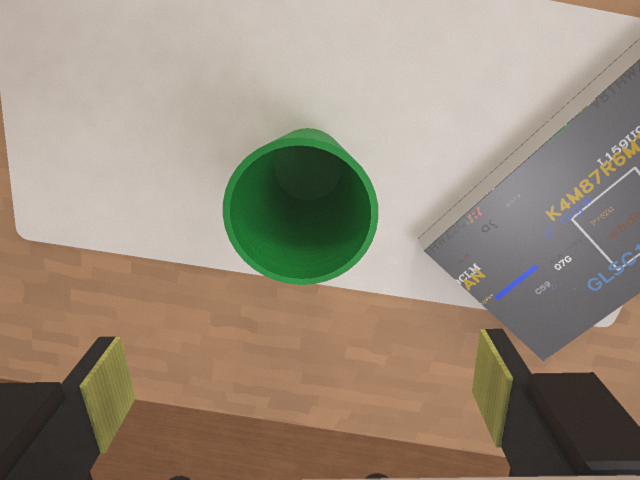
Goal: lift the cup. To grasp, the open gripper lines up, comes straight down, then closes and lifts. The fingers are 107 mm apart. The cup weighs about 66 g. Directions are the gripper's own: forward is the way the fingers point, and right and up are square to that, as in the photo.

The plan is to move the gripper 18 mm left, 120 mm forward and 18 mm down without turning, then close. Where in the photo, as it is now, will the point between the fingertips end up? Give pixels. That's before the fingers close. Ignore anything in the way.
(281, 254)

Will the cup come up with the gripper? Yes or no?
No
